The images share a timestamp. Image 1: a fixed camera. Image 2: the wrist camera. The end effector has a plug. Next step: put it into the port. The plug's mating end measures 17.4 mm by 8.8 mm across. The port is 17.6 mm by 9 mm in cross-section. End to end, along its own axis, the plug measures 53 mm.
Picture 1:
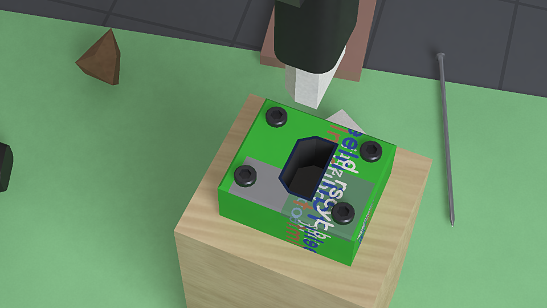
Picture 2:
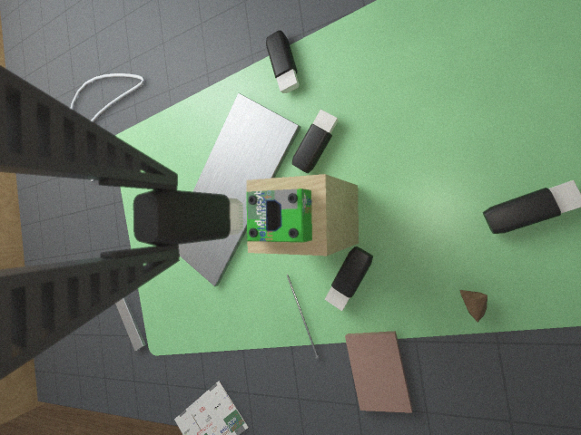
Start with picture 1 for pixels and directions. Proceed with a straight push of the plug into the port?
Yes. It's lined up and straight, so push it straight in.
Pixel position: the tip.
(313, 74)
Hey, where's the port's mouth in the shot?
(306, 165)
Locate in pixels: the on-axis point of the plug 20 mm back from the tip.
(317, 17)
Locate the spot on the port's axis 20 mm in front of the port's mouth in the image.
(309, 122)
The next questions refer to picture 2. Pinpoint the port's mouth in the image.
(273, 215)
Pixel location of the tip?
(235, 216)
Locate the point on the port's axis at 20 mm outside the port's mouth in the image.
(256, 215)
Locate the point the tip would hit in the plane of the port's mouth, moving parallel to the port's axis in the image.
(273, 215)
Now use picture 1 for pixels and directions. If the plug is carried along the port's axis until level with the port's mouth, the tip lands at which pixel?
(306, 165)
